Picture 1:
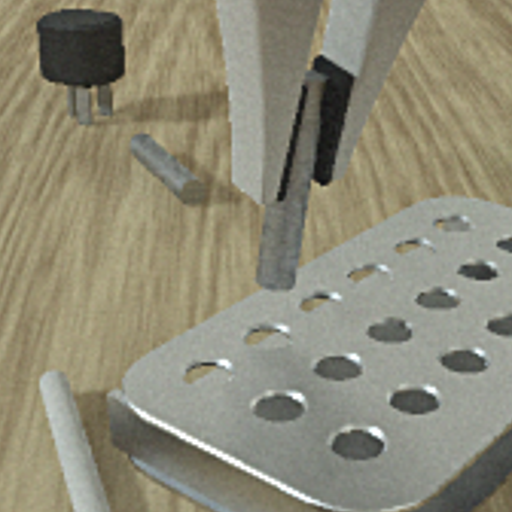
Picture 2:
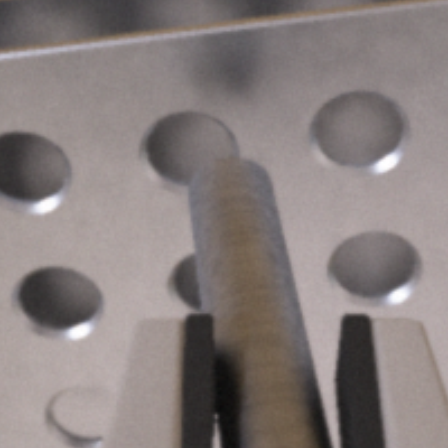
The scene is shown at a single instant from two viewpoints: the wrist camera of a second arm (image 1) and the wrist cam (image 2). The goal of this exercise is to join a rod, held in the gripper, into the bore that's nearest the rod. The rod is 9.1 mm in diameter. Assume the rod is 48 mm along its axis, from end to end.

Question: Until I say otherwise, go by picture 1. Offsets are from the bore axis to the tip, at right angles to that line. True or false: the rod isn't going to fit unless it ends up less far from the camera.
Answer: True
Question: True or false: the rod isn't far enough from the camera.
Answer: False
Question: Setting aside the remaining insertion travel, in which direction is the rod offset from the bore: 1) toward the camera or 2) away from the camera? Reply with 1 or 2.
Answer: 2
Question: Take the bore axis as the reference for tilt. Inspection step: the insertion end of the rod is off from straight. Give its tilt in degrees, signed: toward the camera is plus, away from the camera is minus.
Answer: 2°
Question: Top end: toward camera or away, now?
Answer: away
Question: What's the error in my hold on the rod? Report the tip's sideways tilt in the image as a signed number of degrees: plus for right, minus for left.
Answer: -8°
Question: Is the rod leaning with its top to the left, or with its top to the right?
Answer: Top to the right
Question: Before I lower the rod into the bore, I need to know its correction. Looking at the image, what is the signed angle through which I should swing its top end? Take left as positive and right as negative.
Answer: 8°
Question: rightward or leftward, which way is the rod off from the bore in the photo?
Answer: rightward
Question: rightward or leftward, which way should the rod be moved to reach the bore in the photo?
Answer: leftward
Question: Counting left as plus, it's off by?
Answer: -2 mm
